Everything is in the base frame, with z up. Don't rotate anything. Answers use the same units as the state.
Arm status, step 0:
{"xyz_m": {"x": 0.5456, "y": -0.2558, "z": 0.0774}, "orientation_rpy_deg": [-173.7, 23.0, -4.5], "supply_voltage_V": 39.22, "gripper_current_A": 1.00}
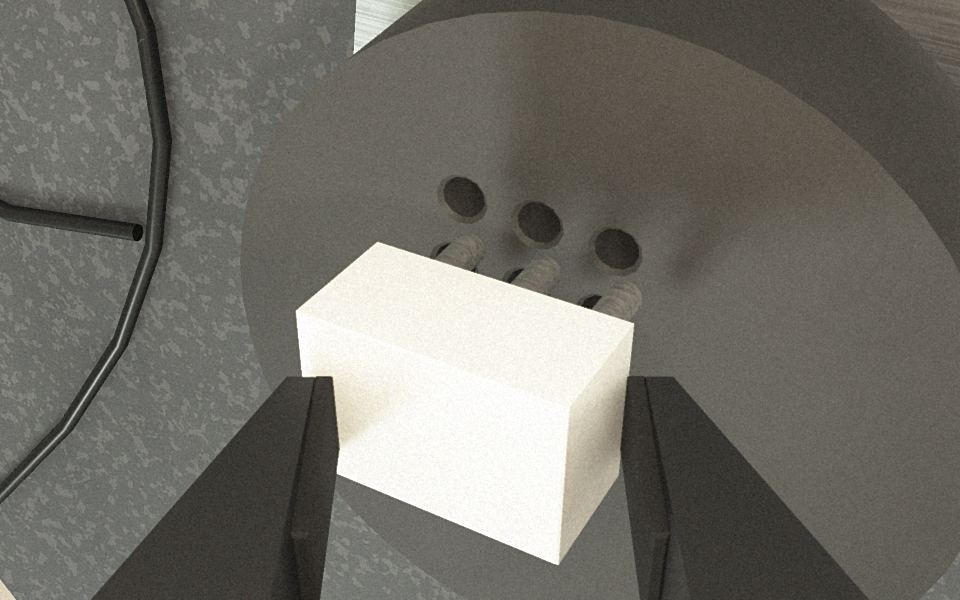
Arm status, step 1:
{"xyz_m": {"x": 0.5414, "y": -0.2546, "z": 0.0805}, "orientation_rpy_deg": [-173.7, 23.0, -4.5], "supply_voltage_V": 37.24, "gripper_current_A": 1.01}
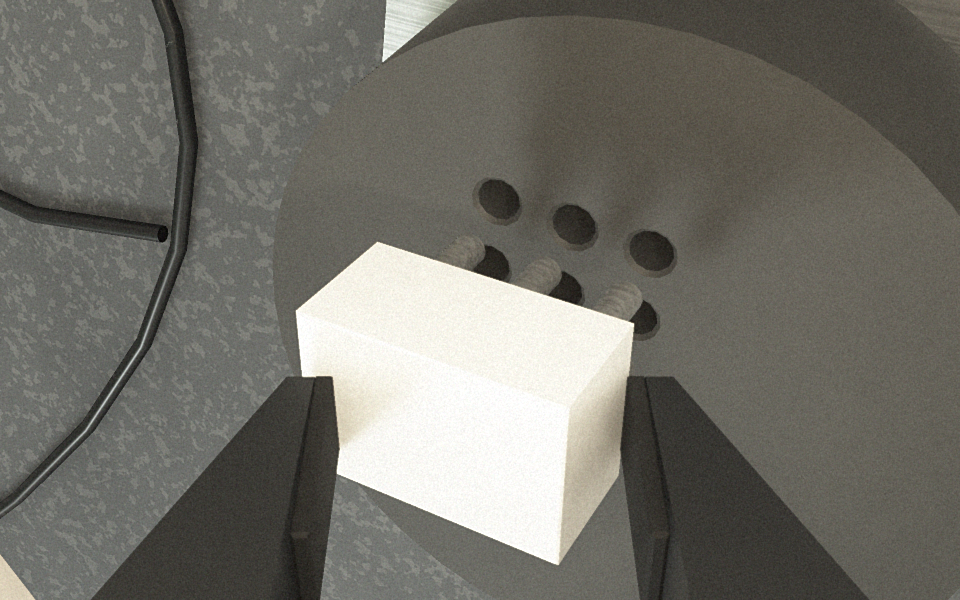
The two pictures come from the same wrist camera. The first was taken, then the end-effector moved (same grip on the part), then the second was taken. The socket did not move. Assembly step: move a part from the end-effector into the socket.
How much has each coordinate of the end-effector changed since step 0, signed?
{"x": -0.0042, "y": 0.0012, "z": 0.0031}
